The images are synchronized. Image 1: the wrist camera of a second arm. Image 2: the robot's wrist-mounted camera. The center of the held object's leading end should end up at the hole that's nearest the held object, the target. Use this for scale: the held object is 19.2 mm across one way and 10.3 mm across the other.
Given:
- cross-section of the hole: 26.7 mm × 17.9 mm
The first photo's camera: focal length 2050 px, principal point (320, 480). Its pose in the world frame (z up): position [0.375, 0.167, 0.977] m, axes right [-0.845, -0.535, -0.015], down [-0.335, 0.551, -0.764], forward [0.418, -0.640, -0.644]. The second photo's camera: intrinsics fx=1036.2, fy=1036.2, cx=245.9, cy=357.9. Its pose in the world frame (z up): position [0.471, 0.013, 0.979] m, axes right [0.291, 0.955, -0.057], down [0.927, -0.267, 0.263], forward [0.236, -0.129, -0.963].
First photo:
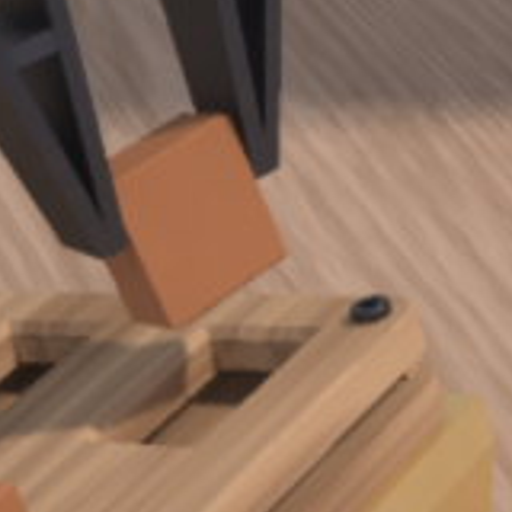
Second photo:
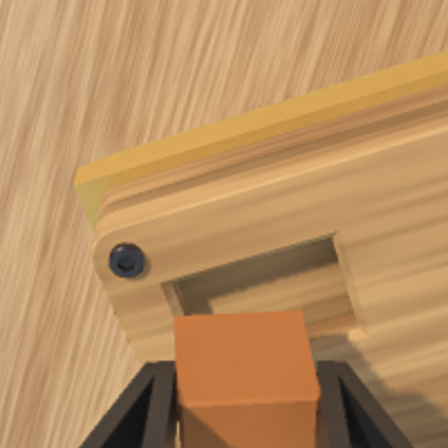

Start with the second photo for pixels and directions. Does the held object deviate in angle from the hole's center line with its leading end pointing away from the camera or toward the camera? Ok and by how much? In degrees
5° toward
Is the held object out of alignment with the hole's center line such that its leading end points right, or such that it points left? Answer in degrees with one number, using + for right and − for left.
-2
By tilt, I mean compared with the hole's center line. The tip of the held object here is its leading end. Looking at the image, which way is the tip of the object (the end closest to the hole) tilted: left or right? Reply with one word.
left
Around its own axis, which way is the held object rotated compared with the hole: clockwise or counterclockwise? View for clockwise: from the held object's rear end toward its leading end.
clockwise
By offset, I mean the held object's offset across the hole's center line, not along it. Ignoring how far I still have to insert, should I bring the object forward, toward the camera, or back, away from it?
I should bring it back.
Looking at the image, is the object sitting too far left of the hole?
Yes
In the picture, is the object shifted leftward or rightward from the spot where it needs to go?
It's shifted leftward.
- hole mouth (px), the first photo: (200, 382)
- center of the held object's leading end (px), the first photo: (211, 291)
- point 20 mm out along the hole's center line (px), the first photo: (149, 247)
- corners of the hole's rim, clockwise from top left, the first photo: (88, 434), (206, 329), (308, 332), (192, 441)
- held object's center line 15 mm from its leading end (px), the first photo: (164, 188)
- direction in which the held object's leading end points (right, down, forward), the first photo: [0.37, 0.82, 0.43]
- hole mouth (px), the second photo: (267, 310)
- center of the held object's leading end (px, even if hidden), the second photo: (237, 338)
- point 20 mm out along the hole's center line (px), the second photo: (275, 381)
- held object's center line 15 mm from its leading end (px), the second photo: (246, 402)
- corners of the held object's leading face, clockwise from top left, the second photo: (176, 316), (297, 311), (295, 359), (179, 365)
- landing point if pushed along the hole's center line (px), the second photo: (234, 301)
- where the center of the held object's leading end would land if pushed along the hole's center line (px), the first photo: (239, 365)
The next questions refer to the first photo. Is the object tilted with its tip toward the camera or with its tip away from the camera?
It's tilted 3° with its tip toward the camera.
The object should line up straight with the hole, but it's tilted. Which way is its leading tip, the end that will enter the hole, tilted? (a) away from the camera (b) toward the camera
b
